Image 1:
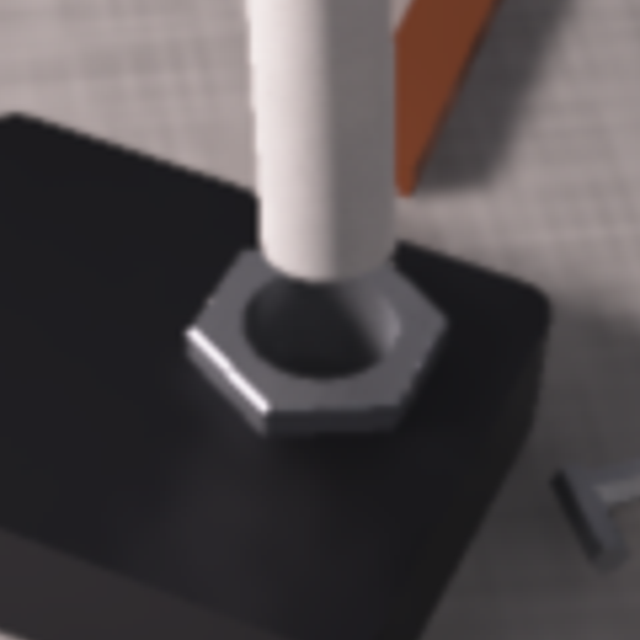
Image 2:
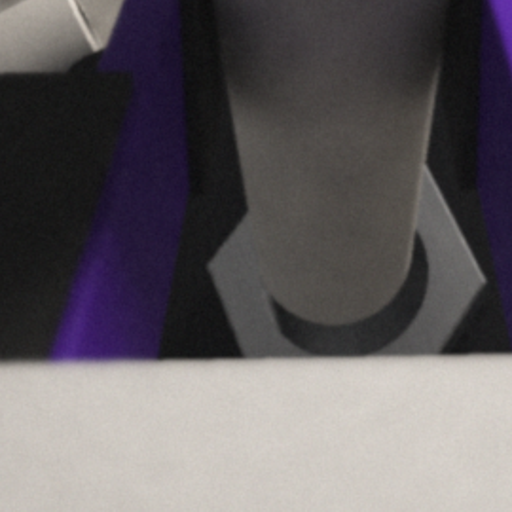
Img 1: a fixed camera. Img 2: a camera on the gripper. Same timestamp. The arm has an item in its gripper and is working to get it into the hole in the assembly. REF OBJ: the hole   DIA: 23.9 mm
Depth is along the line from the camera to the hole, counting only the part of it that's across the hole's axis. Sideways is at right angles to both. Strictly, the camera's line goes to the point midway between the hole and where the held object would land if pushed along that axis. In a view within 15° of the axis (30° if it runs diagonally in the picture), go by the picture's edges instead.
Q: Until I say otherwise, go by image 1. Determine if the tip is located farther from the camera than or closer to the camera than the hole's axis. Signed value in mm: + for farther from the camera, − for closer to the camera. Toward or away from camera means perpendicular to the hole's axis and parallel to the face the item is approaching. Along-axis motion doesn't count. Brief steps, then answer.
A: Image 1: tip at (329, 238), hole at (319, 324)
Image 2: tip at (334, 247), hole at (344, 273)
Let g be the gap along the axis, d the offset away from image 1's camera, and s the offset to the right in image 1
s ≈ 0.6 mm
In image 1 it looks 12.8 mm out along the axis: 0.7 g + 0.71 d = 12.8
In image 2 it looks 3.5 mm out along the axis: 0.33 g - 0.88 d - 0.35 s = 3.5
Solving: g = 16.3 mm, d = 1.9 mm
Final answer: 1.9
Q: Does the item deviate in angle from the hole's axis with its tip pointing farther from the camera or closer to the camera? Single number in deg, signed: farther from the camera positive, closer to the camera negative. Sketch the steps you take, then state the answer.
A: If it were straight, the item would be seen about 46° from end-on
It's seen about 52° from end-on
Its top leans 52 - 46 = 6° farther from the camera, so its tip points closer to the camera
Final answer: -6
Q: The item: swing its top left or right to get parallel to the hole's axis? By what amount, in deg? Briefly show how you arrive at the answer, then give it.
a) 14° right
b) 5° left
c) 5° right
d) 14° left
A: Tip at (329, 238)
30 mm back along its center line: (323, 71)
If it were straight, that would be at (341, 84)
The difference has a component of 19.5 px left
At about 7.08 px/mm, that's 19.5 / 7.08 = 2.8 mm
Its top leans asin(2.8 / 30) = 5° that way, so its tip points right
Final answer: c
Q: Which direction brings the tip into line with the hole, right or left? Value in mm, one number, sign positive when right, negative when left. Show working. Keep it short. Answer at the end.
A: Tip at (329, 238), hole at (319, 324)
Gap along the axis ≈ 16.3 mm
Pushed straight in, it lands at (323, 315)
Its miss has a component of 3.7 px right
Scale that way ≈ 6.53 px/mm
Offset = 3.7 / 6.53 = 0.6 mm
Final answer: -0.6
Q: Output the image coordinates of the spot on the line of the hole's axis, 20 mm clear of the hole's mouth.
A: (326, 229)
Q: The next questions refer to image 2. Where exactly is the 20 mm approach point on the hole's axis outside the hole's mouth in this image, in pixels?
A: (323, 225)
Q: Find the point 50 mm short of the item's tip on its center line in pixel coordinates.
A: (332, 83)
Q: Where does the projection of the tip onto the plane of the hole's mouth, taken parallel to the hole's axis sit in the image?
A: (350, 284)
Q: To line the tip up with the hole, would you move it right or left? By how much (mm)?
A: Left, 0.2 mm
